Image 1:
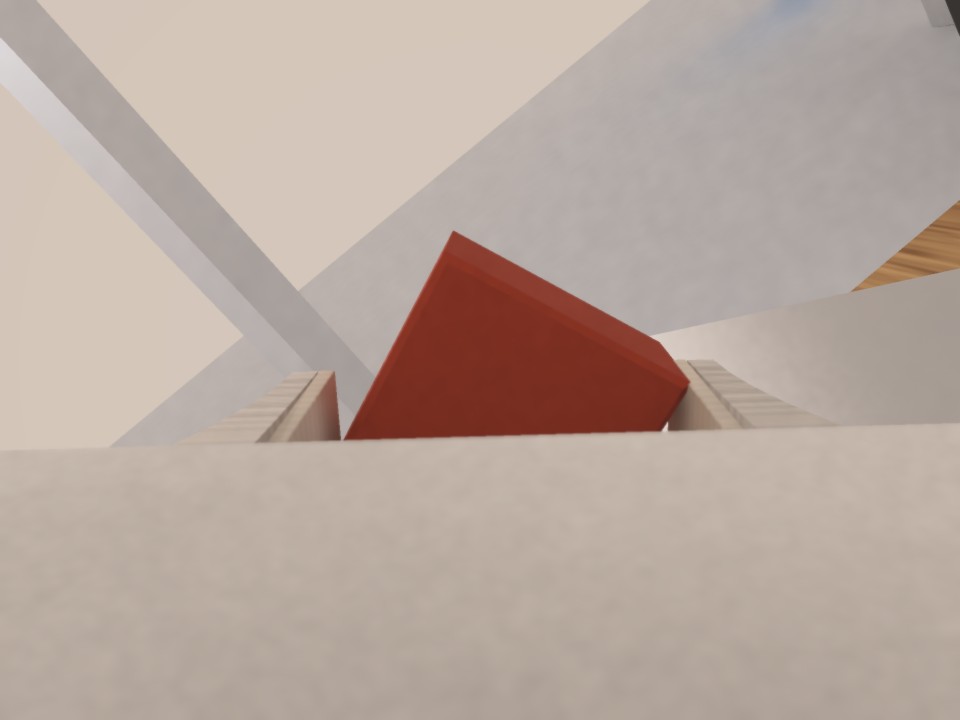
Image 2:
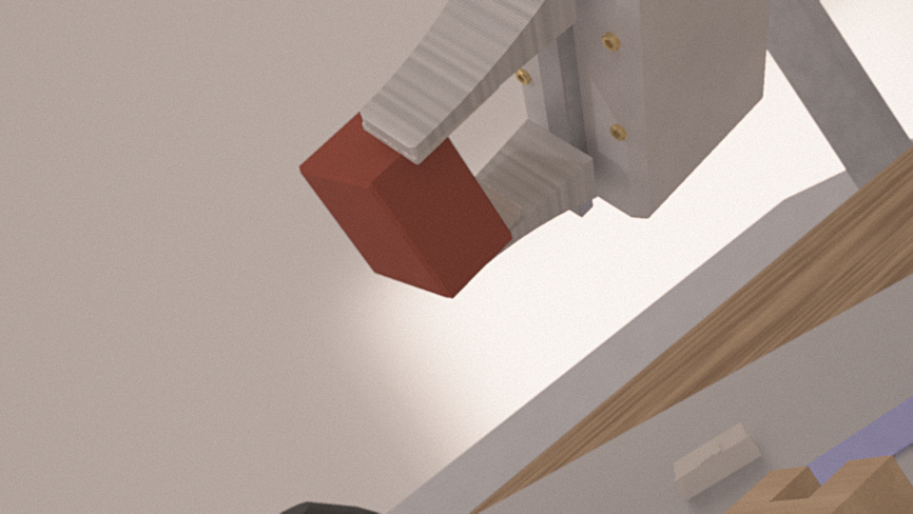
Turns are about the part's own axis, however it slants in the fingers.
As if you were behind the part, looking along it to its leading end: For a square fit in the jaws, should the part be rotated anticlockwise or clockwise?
Anticlockwise
